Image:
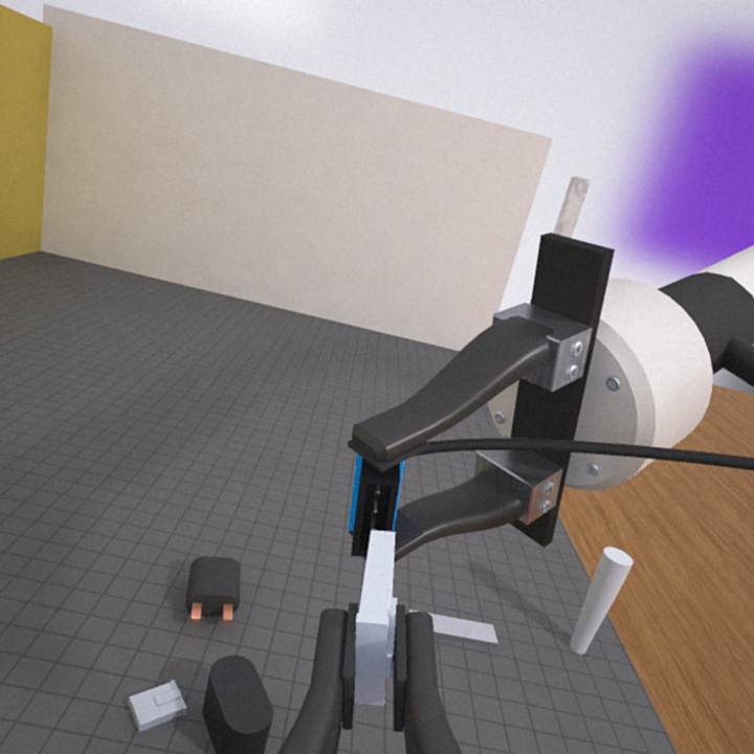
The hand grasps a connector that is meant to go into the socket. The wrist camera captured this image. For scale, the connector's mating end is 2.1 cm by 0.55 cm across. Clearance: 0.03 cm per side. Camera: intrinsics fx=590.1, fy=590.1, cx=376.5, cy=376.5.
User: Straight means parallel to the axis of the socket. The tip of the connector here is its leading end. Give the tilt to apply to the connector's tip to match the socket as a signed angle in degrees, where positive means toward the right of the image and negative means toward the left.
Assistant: -3°

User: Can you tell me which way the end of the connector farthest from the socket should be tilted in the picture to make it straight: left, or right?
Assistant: Right

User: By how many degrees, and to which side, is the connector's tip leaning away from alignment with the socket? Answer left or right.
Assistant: 3 degrees, right

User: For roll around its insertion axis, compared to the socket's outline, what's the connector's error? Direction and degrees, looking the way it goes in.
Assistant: Counterclockwise 5°

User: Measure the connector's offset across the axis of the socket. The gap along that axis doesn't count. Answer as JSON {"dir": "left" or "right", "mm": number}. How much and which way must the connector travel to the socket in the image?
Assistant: {"dir": "left", "mm": 2}

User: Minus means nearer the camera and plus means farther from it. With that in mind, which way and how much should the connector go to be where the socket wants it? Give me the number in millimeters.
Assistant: -1 mm

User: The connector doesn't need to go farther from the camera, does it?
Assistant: No, it doesn't.
